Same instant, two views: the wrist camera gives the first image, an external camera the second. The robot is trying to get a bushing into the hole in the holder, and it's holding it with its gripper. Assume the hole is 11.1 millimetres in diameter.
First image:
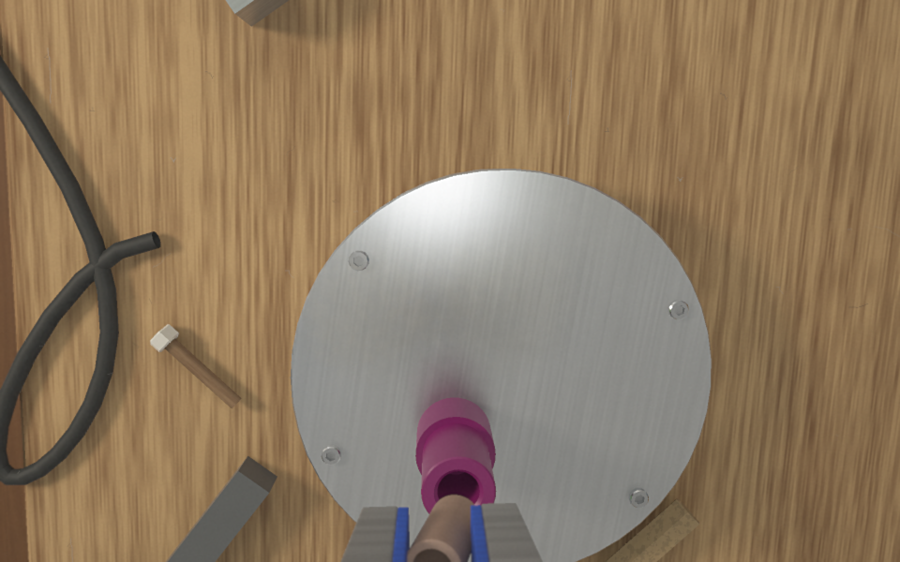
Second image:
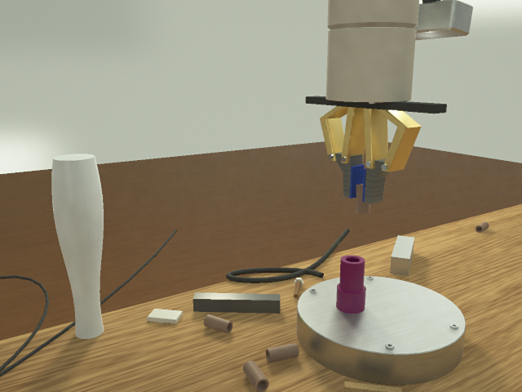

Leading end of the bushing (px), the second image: (363, 213)
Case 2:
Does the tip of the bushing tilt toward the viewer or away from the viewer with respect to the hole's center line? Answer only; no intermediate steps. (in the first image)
Away
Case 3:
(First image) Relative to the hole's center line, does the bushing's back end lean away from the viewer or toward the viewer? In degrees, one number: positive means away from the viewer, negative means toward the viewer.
-8
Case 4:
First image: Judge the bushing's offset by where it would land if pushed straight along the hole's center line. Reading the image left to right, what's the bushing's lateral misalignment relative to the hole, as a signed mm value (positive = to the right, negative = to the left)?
-1.1 mm
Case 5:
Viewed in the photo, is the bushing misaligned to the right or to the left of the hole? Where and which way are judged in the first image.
Left
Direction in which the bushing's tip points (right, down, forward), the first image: [0.18, -0.03, 0.98]
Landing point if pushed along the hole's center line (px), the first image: (451, 450)
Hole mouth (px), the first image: (458, 493)
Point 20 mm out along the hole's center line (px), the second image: (353, 235)
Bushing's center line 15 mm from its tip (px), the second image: (362, 194)
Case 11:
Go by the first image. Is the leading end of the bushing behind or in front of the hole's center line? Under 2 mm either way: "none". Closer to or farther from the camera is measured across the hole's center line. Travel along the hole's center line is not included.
In front
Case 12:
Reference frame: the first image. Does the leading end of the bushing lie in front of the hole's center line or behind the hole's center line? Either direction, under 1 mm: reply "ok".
In front
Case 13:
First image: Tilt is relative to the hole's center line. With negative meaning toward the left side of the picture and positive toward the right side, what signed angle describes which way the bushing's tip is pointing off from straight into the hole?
+11°
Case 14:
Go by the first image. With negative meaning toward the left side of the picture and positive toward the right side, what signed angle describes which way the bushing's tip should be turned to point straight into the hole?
-11°
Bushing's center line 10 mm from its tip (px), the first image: (446, 539)
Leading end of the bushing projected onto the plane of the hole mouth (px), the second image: (360, 255)
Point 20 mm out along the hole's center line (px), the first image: (461, 532)
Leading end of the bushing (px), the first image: (455, 520)
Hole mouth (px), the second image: (352, 259)
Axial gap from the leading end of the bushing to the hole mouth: 36.0 mm
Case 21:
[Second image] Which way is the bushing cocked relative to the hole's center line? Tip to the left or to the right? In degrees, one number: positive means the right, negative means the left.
4
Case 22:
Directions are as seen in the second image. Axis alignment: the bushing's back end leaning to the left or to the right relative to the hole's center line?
Left
